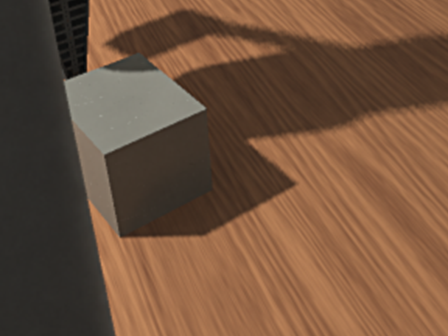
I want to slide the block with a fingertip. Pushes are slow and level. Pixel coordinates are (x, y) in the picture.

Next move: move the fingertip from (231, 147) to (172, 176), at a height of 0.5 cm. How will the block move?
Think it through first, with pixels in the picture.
In the picture, it goes mostly left.
The center of mass is at (130, 140). Projected to the push's height, it's at (135, 172).
The push's line passes below the center of mass.
Pushing left, below the center of mass, turns it clockwise.
Answer: It slides, and turns clockwise by about 15° (seen from above).
